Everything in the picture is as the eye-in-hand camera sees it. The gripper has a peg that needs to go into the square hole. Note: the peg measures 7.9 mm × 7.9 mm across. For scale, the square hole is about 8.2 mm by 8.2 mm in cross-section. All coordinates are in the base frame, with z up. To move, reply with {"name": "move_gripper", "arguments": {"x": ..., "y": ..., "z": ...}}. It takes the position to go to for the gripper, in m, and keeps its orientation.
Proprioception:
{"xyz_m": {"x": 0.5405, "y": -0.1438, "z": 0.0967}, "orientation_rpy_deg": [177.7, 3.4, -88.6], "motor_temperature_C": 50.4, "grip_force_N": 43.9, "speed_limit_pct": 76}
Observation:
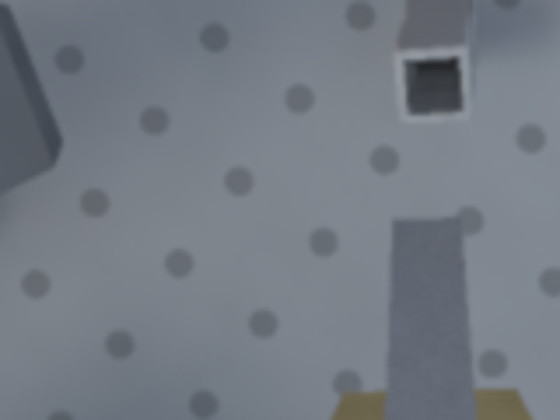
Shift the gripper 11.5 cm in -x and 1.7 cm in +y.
{"name": "move_gripper", "arguments": {"x": 0.4255, "y": -0.1268, "z": 0.0967}}
